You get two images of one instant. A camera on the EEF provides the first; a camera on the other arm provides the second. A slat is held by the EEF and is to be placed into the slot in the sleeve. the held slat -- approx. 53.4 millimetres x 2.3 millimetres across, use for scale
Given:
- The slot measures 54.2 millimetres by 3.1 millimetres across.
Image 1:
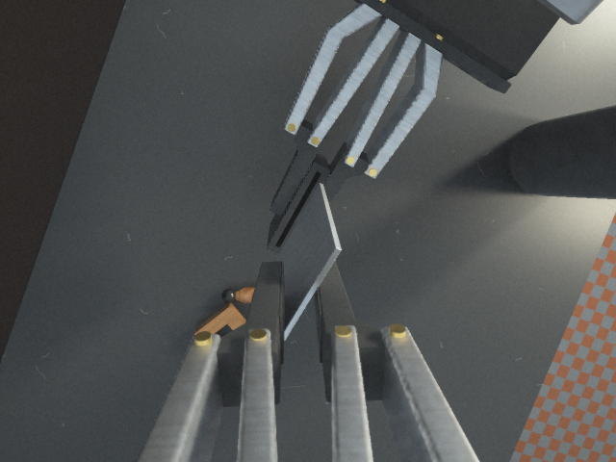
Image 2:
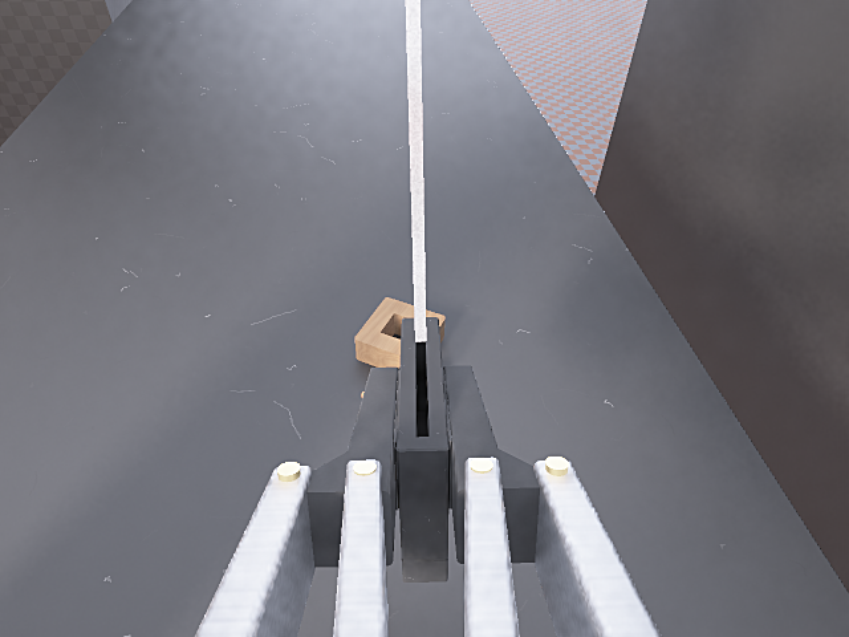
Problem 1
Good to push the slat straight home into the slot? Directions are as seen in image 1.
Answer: Yes. It's lined up and straight, so guide it straight in.
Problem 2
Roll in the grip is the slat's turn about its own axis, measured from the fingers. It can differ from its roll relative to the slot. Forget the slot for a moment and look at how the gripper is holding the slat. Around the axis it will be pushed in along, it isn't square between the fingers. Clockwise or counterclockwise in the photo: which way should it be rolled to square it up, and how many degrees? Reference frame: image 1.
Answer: counterclockwise, 29.9 degrees
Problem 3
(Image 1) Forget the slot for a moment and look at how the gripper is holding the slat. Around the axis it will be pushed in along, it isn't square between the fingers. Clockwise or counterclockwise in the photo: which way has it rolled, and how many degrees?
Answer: clockwise, 29.9 degrees
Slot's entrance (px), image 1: [297, 210]
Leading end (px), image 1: [297, 224]
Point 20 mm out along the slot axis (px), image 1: [297, 222]
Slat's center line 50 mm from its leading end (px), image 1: [299, 264]
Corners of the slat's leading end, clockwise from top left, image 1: [319, 182], [323, 184], [277, 264], [274, 262]
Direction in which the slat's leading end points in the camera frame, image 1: [-0.04, -0.36, 0.93]
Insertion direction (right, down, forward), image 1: [-0.03, -0.36, 0.93]
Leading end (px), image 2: [419, 288]
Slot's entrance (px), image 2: [421, 371]
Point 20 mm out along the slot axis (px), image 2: [420, 304]
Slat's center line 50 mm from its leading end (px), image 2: [414, 68]
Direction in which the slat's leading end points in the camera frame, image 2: [0.02, 0.88, 0.47]
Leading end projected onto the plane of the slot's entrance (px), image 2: [421, 371]
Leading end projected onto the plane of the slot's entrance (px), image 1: [297, 210]
